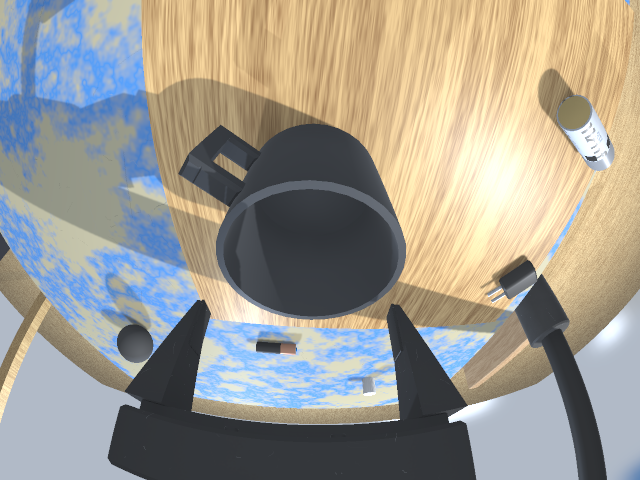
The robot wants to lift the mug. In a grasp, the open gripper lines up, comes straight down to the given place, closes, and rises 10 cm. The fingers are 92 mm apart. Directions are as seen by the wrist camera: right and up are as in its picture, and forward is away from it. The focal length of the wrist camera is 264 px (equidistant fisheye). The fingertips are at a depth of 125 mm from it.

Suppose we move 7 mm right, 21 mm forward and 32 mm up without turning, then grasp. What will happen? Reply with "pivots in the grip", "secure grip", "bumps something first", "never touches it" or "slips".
secure grip
